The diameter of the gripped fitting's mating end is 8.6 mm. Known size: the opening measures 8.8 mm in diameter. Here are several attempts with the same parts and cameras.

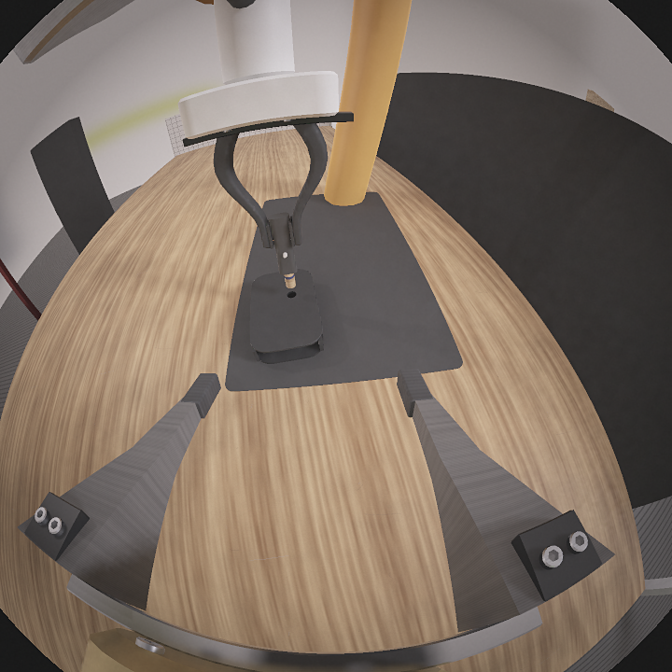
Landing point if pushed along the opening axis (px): (292, 294)
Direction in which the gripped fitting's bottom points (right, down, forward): [0.03, 0.61, 0.79]
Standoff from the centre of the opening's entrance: 12 mm

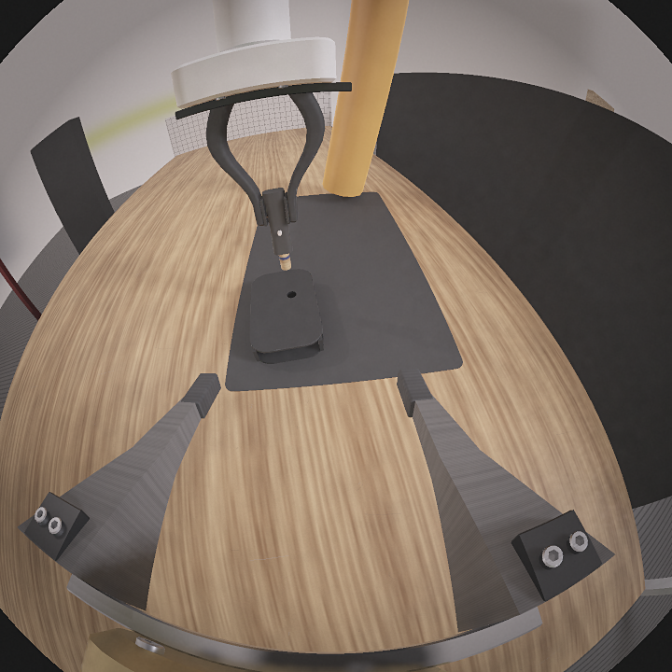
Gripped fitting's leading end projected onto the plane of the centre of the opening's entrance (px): (291, 294)
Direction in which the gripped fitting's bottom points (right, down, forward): [0.03, 0.61, 0.79]
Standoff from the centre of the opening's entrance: 32 mm

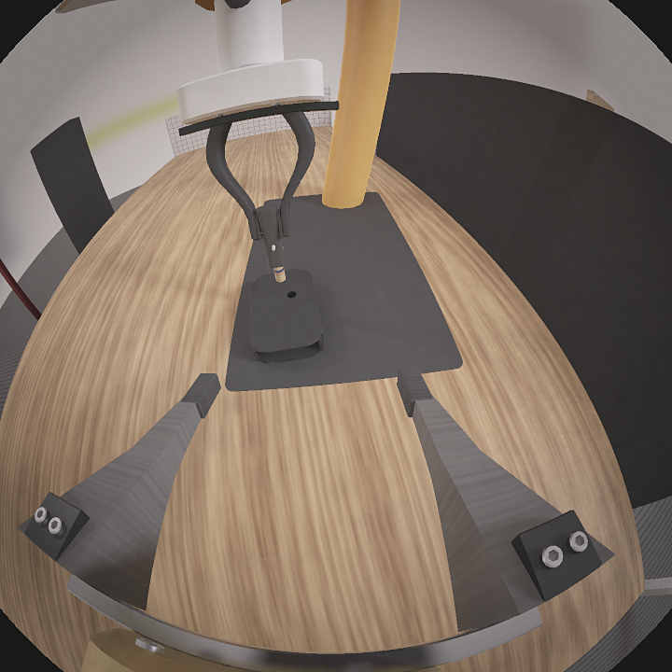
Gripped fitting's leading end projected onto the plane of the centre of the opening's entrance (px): (284, 295)
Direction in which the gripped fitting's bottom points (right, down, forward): [0.03, 0.61, 0.79]
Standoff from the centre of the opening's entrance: 19 mm

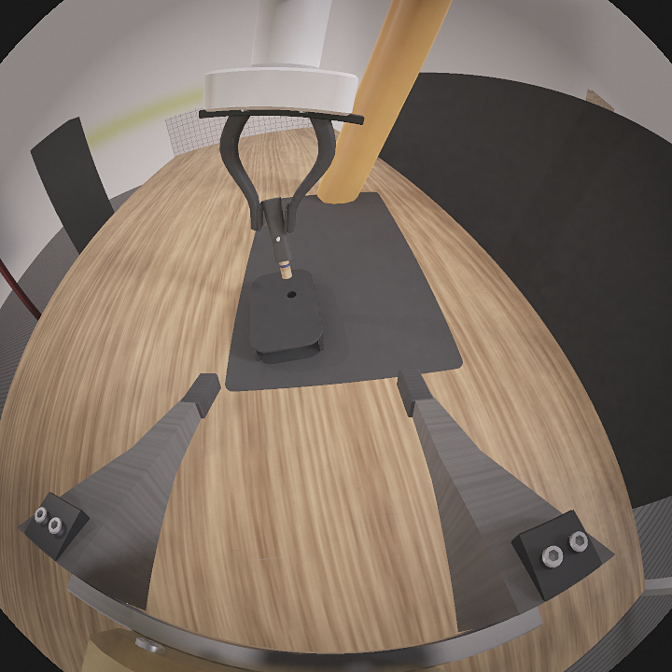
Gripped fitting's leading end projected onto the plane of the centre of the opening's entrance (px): (290, 293)
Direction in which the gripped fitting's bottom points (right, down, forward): [0.11, 0.78, 0.62]
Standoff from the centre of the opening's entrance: 20 mm

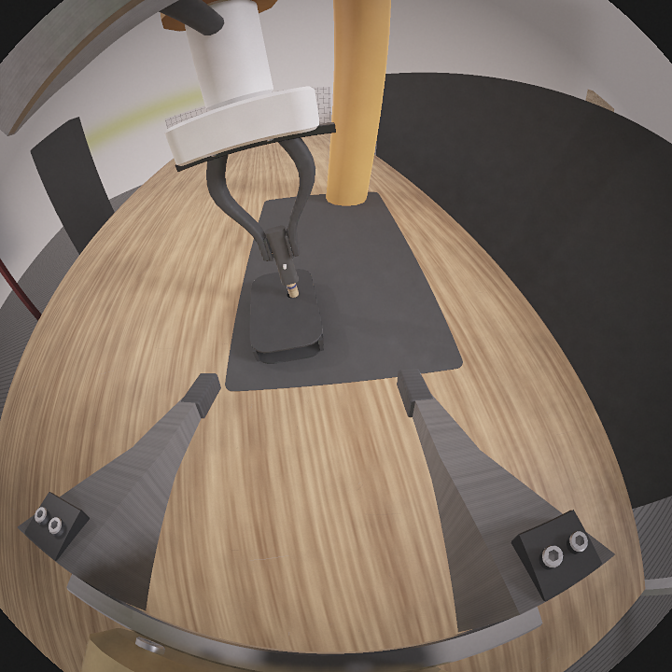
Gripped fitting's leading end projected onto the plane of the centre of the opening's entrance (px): (294, 294)
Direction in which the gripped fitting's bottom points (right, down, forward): [0.11, 0.61, 0.79]
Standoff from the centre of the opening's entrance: 1 mm

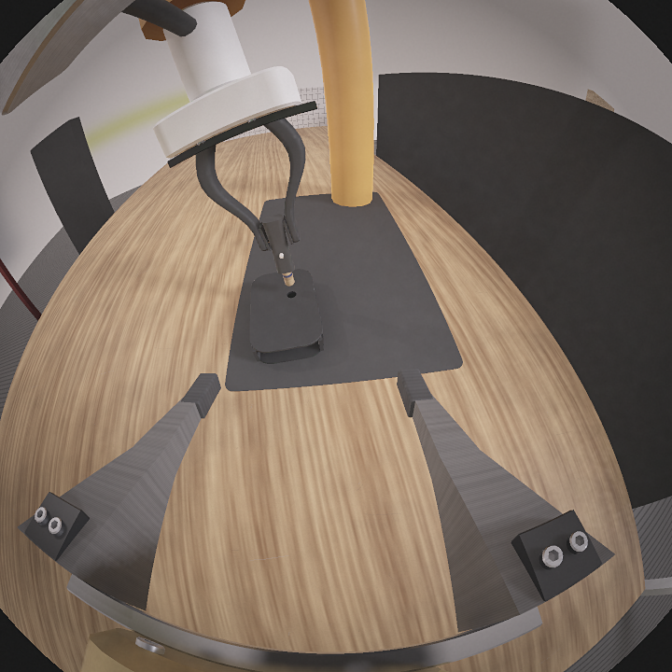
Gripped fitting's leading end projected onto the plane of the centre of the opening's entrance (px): (291, 291)
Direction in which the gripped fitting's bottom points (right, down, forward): [0.07, 0.54, 0.84]
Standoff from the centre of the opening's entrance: 11 mm

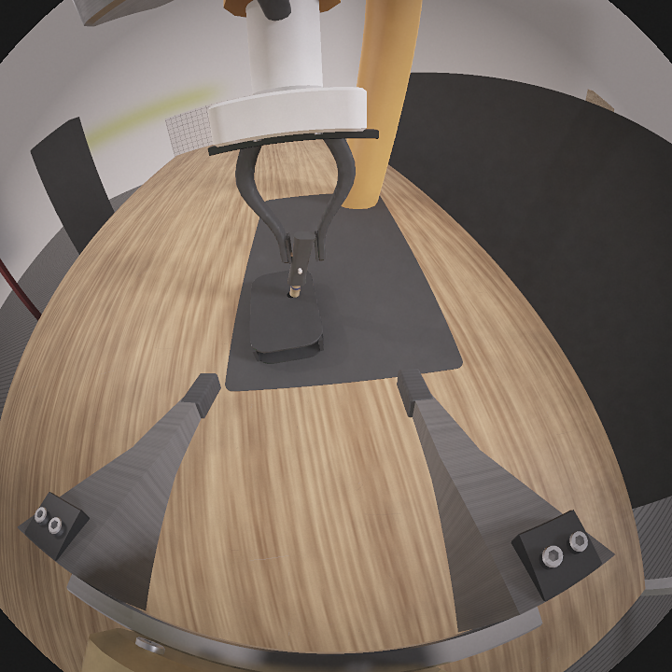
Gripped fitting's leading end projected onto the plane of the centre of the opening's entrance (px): (294, 295)
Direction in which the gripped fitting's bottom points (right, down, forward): [-0.22, 0.48, 0.85]
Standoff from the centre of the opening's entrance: 2 mm
